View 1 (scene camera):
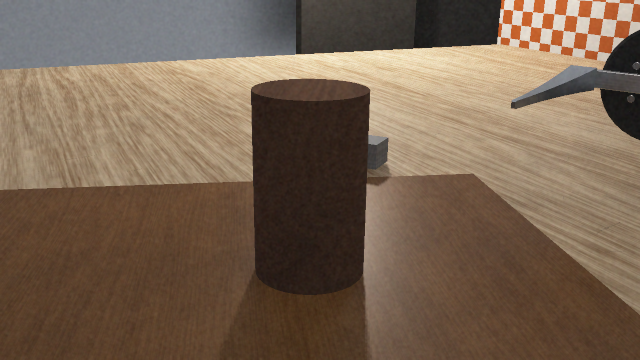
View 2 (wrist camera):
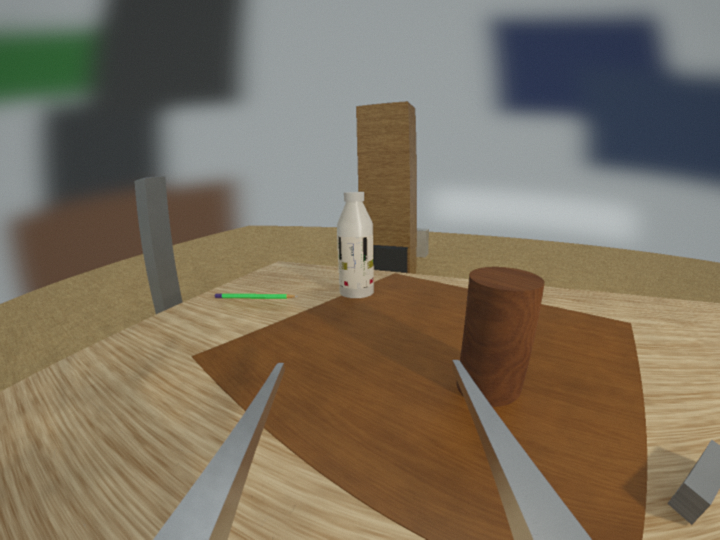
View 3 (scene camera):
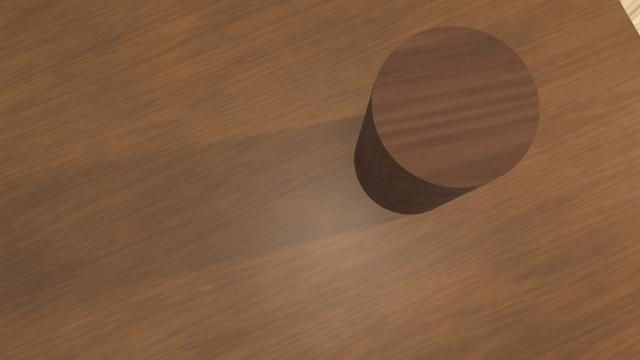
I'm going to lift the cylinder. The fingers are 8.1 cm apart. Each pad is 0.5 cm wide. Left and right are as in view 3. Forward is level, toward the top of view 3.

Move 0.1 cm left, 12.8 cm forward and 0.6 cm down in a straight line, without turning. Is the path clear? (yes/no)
yes
